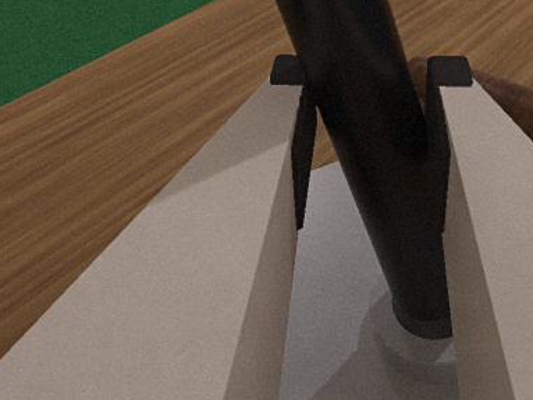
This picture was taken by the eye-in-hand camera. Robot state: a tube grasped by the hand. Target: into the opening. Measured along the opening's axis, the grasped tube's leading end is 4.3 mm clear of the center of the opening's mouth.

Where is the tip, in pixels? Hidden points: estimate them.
[431, 282]
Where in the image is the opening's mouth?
[433, 300]
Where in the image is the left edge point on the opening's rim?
[391, 303]
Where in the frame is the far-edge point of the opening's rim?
[429, 265]
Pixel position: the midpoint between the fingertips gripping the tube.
[370, 91]
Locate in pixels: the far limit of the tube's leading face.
[428, 249]
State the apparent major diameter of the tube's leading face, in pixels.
82
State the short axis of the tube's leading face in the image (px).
70
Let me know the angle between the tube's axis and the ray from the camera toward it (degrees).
40
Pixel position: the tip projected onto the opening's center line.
[431, 288]
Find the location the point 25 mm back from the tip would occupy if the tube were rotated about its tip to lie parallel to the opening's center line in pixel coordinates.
[423, 205]
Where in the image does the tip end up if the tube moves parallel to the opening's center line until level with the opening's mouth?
[432, 295]
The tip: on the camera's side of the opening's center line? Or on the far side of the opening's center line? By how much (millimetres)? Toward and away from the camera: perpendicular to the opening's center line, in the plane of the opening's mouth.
1.4 mm to the far side
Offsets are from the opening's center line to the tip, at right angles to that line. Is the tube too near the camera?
No
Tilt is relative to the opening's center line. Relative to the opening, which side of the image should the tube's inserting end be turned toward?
Left
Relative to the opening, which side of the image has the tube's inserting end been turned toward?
Right
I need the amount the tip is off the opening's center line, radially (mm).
1.4
